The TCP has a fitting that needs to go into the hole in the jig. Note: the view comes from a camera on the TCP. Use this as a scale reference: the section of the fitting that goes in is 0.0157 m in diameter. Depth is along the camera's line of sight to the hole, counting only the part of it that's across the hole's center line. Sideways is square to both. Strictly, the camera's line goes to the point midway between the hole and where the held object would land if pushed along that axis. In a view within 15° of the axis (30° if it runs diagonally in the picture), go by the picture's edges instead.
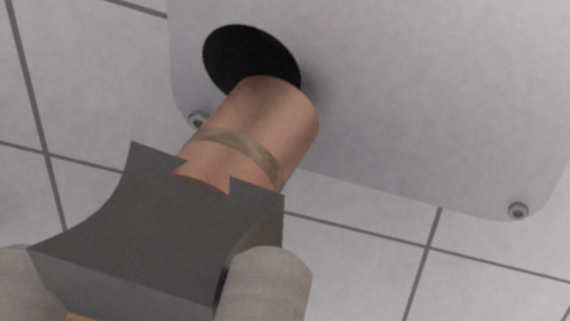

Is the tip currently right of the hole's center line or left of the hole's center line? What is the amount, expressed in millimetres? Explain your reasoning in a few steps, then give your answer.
Tip at (279, 110), hole at (252, 69)
Gap along the axis ≈ 6.4 mm
Pushed straight in, it lands at (289, 92)
Its miss has a component of 44.0 px right
Scale that way ≈ 5.95 px/mm
Offset = 44.0 / 5.95 = 7.4 mm
Answer: right, 7.4 mm

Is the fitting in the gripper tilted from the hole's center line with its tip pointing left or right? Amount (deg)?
right, 4 degrees

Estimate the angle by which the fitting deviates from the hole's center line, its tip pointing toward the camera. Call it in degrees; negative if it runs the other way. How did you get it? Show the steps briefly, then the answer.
Tip at (279, 110)
30 mm back along its center line: (188, 229)
If it were straight, that would be at (213, 221)
The difference has a component of 21.3 px away from the camera
At about 4.48 px/mm, that's 21.3 / 4.48 = 4.8 mm
Its tail end leans asin(4.8 / 30) = 9° that way, so its tip points toward the camera
Answer: 9

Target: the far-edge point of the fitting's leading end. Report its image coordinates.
(264, 132)

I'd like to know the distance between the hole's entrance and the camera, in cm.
12.8 cm
